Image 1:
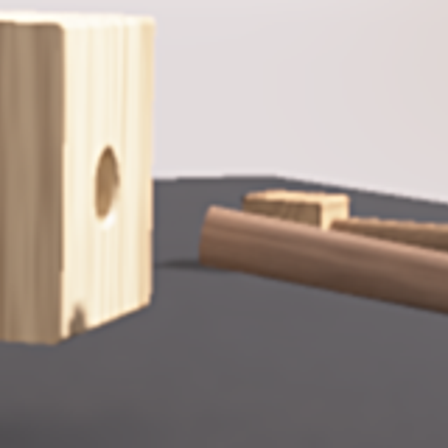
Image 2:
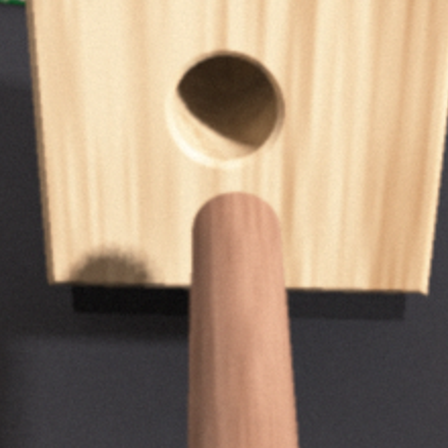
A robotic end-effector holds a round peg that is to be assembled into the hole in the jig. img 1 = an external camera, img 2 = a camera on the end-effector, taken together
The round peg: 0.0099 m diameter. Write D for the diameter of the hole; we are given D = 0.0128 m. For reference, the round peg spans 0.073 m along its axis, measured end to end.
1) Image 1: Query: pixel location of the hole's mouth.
[106, 187]
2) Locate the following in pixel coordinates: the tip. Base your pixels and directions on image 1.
[207, 236]
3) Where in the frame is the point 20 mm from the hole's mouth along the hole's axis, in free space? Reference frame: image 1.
[218, 193]
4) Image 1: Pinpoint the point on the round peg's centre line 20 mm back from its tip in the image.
[319, 258]
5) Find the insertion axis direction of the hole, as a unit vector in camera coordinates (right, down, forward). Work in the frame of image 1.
[-0.96, -0.11, 0.27]
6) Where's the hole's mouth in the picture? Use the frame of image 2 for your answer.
[225, 111]
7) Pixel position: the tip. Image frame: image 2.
[236, 231]
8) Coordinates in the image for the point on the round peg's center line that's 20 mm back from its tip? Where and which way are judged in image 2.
[239, 338]
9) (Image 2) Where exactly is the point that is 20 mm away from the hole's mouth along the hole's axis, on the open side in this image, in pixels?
[221, 173]
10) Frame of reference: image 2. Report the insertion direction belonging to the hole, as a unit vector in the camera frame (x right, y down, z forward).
[-0.01, -0.59, 0.81]
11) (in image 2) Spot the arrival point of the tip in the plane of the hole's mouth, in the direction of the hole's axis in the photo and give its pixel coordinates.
[238, 171]
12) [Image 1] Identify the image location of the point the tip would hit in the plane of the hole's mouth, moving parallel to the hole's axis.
[109, 230]
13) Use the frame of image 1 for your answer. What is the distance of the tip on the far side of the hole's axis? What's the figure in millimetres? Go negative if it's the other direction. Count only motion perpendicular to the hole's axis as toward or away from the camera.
2.5
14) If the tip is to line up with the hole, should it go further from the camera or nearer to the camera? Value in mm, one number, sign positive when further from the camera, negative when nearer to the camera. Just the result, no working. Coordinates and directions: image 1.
-2.5
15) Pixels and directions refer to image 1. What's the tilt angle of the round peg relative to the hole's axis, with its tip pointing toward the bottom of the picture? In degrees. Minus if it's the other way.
-8
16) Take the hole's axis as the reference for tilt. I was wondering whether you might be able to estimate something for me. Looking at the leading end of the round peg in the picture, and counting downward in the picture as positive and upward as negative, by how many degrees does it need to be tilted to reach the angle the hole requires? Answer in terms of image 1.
+8°
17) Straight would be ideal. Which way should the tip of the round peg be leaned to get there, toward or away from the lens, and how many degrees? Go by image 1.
Away from the lens, 3°
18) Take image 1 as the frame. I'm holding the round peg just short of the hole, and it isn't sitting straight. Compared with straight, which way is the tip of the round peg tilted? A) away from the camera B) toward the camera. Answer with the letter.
B
